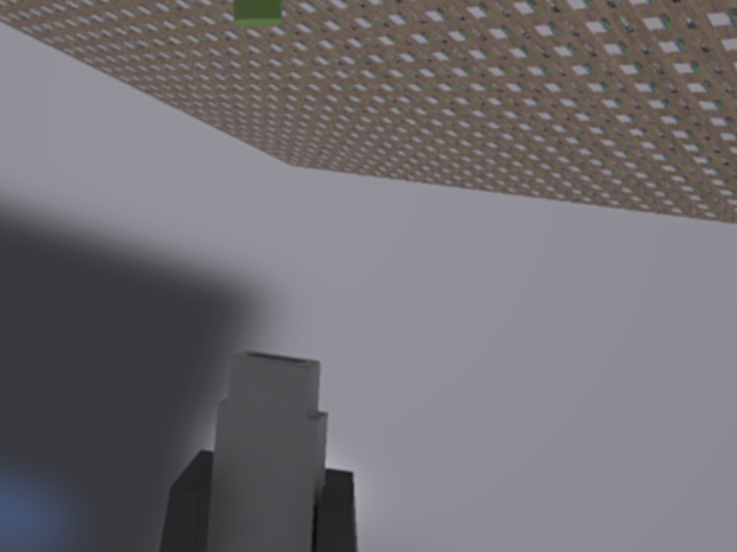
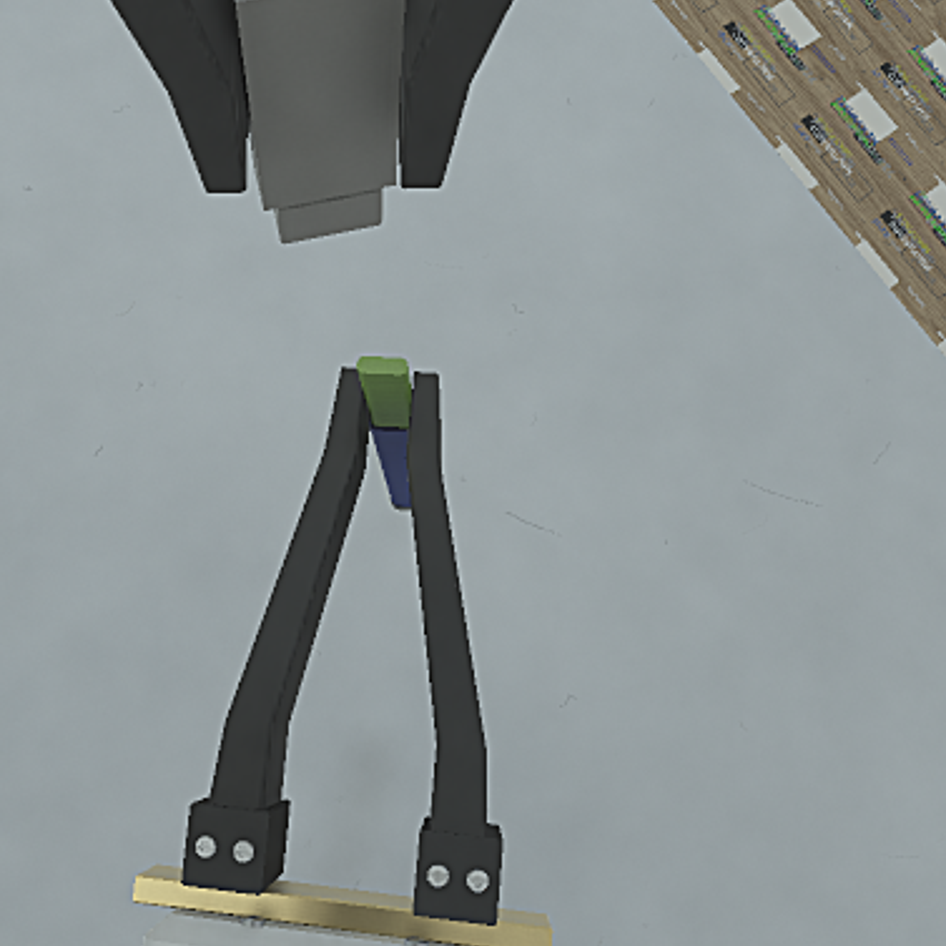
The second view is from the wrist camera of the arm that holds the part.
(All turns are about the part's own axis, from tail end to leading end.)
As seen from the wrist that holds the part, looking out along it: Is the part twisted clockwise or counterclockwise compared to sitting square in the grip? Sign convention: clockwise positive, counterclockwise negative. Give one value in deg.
-12
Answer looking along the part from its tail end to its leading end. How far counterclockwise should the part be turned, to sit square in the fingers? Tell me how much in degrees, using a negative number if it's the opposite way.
-12
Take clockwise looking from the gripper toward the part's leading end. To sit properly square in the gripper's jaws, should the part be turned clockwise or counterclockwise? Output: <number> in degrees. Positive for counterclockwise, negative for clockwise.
-12
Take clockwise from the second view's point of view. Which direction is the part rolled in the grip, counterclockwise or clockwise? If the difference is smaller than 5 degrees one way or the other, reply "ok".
counterclockwise
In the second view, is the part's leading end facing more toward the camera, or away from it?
away
